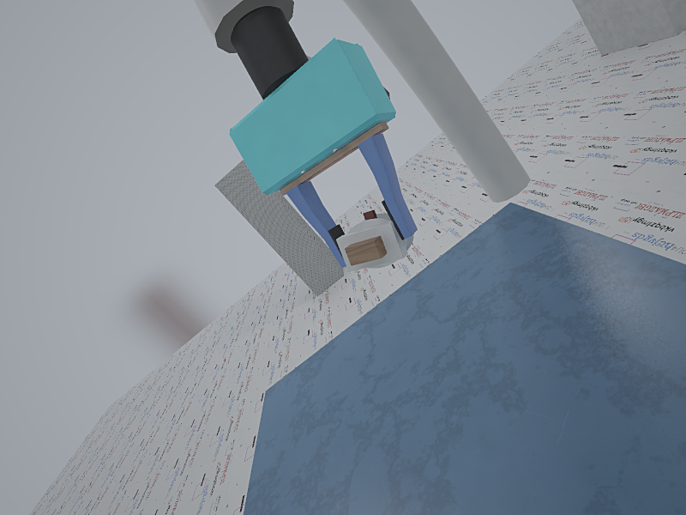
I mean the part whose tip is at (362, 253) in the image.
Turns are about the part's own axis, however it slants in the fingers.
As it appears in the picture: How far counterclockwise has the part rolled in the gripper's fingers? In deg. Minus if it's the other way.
-9

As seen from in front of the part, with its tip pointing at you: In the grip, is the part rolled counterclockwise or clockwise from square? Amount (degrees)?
9 degrees clockwise

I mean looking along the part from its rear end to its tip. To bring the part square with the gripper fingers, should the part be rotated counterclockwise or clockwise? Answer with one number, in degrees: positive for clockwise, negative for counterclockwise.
9
